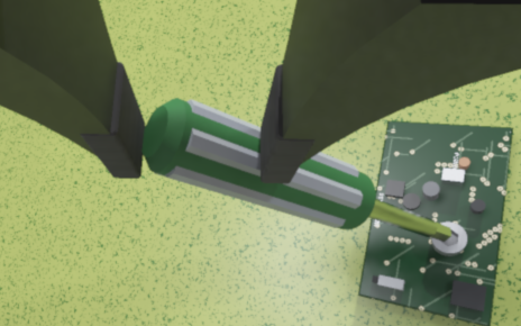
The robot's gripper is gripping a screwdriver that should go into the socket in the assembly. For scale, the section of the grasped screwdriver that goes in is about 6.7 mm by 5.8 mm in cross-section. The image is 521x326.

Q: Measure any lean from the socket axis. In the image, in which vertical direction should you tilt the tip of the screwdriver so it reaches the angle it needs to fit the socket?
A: Up

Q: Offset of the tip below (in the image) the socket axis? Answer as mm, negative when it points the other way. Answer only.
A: 0

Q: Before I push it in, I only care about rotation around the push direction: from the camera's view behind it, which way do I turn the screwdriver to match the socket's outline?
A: Clockwise

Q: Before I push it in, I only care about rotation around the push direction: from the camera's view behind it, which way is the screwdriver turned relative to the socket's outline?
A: Counterclockwise

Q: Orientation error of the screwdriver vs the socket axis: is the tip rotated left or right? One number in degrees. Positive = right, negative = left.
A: 31

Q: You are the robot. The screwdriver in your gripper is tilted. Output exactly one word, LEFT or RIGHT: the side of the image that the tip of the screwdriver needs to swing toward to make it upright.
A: LEFT
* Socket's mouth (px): (449, 237)
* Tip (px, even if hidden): (443, 233)
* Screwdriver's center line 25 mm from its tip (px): (402, 218)
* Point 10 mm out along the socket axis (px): (450, 233)
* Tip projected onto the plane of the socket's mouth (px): (443, 237)
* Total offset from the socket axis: 2 mm
